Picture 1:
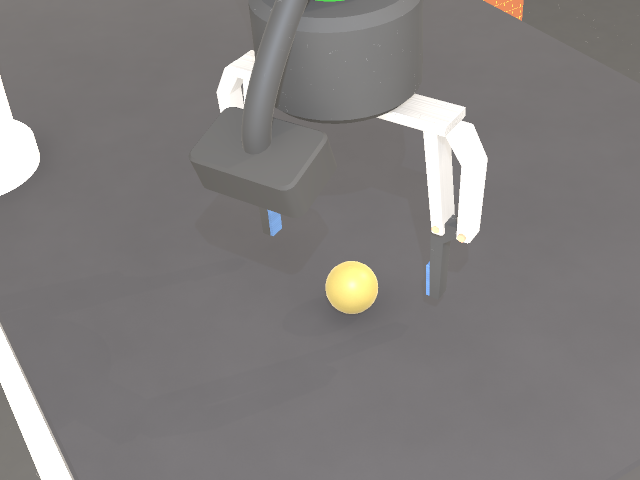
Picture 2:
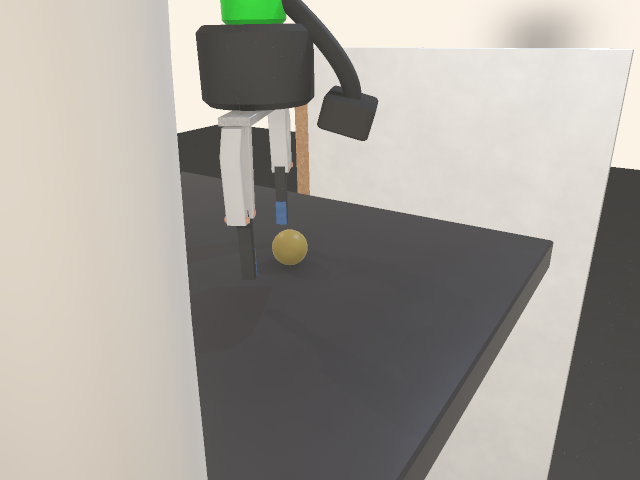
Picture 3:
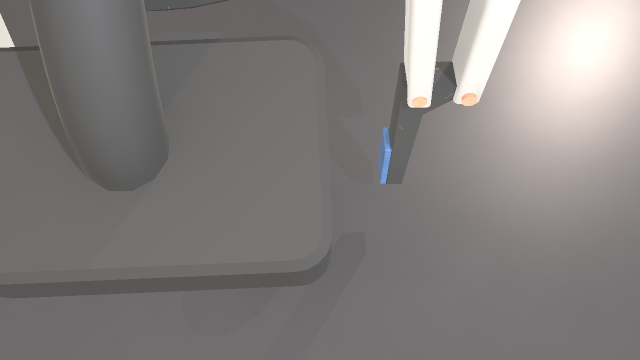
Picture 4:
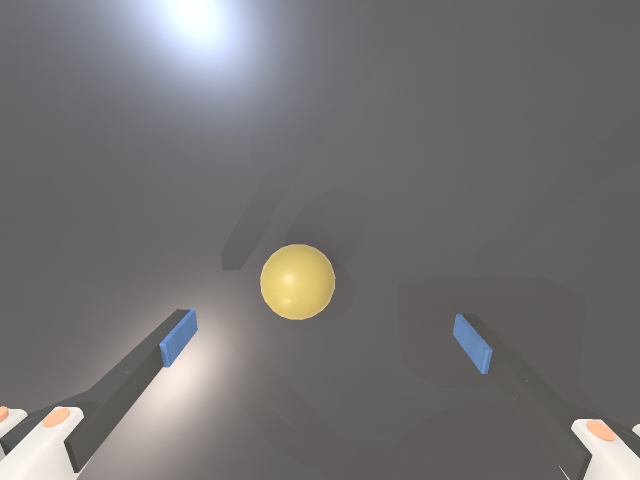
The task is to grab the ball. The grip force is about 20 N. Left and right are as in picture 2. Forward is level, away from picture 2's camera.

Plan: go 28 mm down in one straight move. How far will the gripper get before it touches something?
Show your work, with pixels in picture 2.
Path of the gripper's tip: (268, 247) to (269, 275)
Height above the table: 20 mm to -8 mm
After 20 mm, a finger hits the table at (257, 299).
Answer: About 20 mm
